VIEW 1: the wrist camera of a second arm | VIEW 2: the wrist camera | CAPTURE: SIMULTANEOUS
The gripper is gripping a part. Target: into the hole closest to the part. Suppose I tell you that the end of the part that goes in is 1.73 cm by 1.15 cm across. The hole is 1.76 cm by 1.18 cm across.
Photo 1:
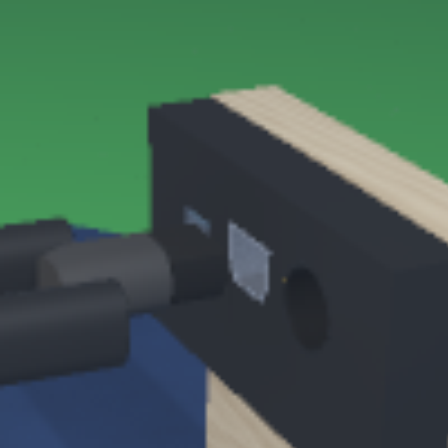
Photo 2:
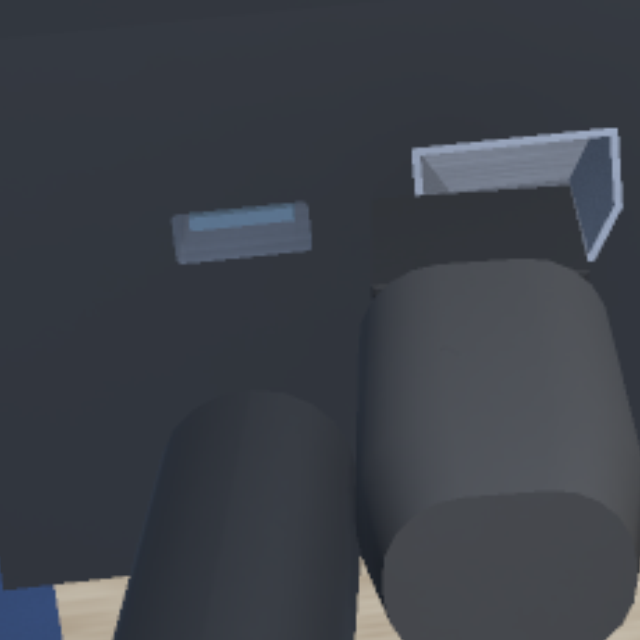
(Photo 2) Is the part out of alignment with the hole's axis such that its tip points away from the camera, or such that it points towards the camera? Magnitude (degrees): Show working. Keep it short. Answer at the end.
If it were straight, the part would be seen about 32° from end-on
It's seen about 31° from end-on
Its tail end leans 32 - 31 = 1° towards the camera, so its tip points away from the camera
So: away, 1°

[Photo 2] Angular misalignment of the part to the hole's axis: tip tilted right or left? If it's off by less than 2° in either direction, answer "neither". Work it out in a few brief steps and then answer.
Tip at (474, 249)
30 mm back along its center line: (500, 490)
If it were straight, that would be at (508, 492)
The difference has a component of 7.2 px left
At about 14.57 px/mm, that's 7.2 / 14.57 = 0.5 mm
Its tail end leans asin(0.5 / 30) = 1° that way, so its tip points right
So: neither

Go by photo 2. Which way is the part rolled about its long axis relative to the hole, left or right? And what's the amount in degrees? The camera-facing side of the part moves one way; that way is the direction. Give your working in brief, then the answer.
Across its tip, its midline runs from (376, 256) to (571, 242)
Matched to the hole, that would run from (376, 259) to (571, 240)
So it's rolled about 2° right
So: right, 2°

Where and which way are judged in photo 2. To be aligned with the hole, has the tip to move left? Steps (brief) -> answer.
Tip at (474, 249), hole at (519, 203)
Gap along the axis ≈ 6.7 mm
Pushed straight in, it lands at (468, 209)
Its miss has a component of 51.7 px left
Scale that way ≈ 10.81 px/mm
Offset = 51.7 / 10.81 = 4.8 mm
So: no
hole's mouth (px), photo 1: (248, 264)
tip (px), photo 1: (211, 261)
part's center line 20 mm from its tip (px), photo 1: (128, 275)
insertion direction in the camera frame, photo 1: [0.94, -0.20, 0.29]
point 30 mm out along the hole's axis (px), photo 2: (564, 419)
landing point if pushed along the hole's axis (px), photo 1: (238, 256)
